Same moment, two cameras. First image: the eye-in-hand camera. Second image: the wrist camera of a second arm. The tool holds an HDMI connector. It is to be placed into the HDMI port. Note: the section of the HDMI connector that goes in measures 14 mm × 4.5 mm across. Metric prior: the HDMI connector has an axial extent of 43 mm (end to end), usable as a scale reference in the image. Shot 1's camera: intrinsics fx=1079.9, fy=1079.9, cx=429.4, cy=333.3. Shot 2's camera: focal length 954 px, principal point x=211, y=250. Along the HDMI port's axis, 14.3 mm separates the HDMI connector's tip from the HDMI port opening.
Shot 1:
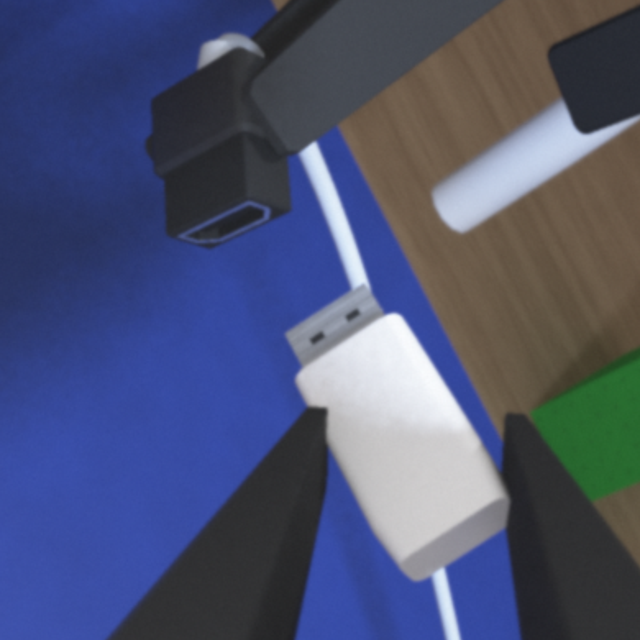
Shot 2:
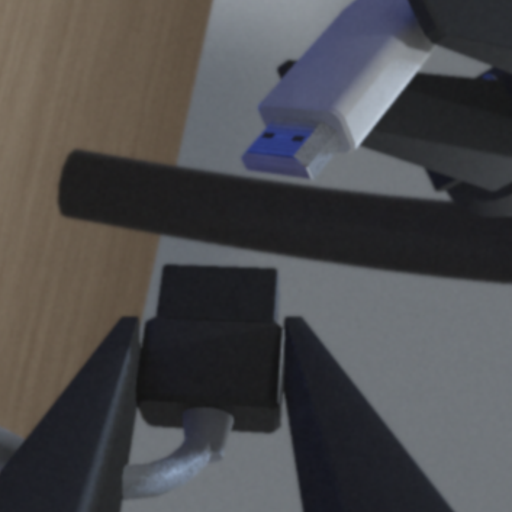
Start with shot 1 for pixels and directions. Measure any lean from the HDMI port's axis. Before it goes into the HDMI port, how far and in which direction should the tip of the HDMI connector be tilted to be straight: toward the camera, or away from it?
24° toward the camera
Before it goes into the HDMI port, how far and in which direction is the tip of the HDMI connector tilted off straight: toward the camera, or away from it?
24° away from the camera
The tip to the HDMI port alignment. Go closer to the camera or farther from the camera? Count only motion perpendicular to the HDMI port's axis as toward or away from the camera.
closer
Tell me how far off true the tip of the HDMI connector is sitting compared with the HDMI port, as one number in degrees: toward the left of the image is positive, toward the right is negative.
18°
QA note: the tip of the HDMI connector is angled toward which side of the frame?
Left
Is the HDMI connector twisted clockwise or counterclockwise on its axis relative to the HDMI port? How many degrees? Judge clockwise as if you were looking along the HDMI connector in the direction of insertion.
clockwise, 24°
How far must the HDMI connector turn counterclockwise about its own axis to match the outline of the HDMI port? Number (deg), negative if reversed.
24
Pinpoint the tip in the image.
x=329, y=314
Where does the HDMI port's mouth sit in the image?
x=228, y=224
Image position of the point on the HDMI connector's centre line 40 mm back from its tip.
x=450, y=523
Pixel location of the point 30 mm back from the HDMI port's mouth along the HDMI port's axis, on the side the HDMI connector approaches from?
x=239, y=419
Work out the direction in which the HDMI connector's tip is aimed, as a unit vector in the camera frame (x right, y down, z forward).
[-0.44, -0.68, 0.58]
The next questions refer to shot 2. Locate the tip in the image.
x=273, y=165
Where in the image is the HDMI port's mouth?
x=222, y=278
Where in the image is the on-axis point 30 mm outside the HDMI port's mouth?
x=237, y=134
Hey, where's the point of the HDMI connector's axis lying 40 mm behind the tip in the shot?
x=396, y=18
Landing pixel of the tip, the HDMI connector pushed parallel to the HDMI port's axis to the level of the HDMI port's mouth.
x=267, y=240
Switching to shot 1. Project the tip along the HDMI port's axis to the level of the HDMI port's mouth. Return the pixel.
x=322, y=227
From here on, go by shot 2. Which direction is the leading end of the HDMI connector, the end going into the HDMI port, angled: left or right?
left
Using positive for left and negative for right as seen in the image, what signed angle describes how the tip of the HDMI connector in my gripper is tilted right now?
30°
